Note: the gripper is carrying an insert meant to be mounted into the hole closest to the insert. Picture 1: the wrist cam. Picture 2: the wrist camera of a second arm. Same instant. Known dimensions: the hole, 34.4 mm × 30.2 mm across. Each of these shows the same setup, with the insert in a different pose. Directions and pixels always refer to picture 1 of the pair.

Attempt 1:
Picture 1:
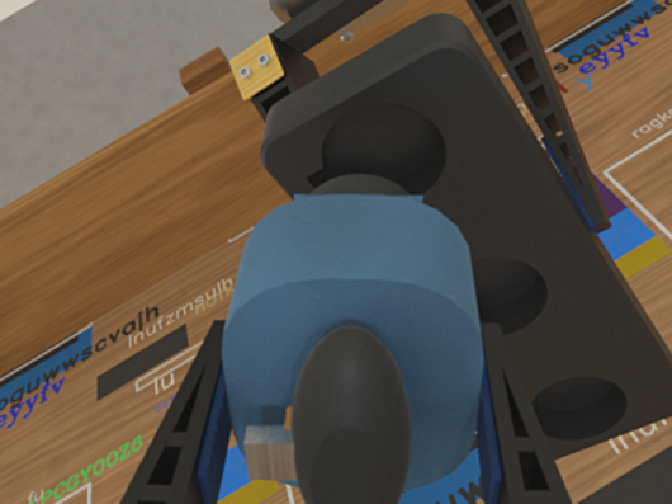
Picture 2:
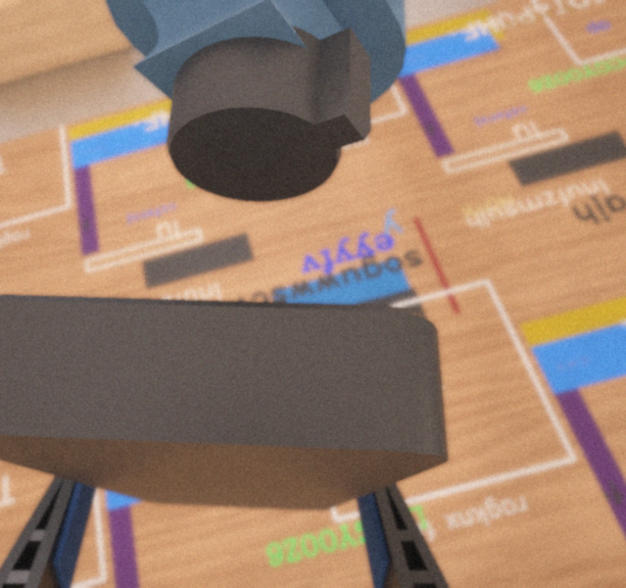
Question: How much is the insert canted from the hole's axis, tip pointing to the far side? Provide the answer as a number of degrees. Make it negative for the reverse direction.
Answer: 1

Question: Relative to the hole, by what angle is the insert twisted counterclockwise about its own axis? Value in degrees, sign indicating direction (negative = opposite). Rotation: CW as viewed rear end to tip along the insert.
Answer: -33

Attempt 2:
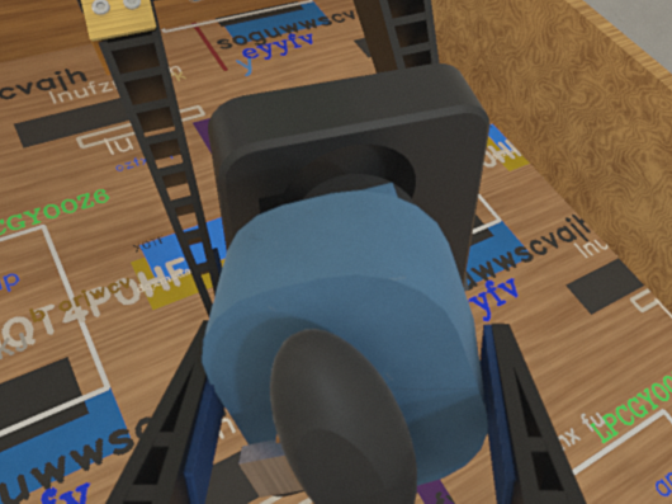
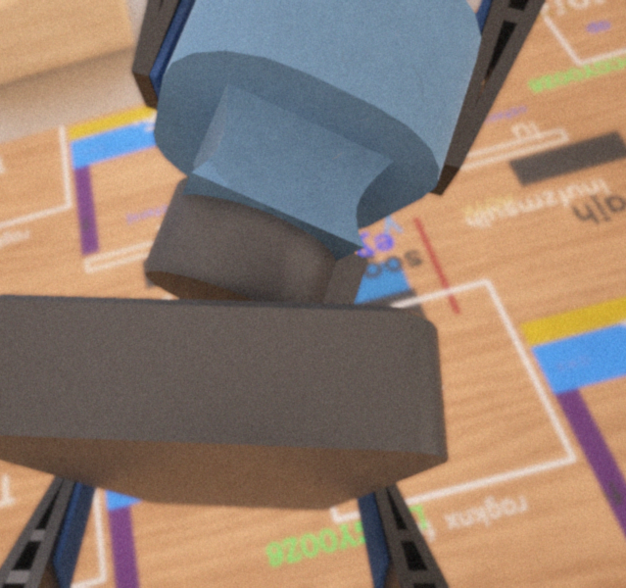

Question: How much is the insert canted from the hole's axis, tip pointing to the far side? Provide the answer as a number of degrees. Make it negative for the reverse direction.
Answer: 14

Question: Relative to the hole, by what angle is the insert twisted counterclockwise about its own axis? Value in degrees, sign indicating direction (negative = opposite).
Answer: 17
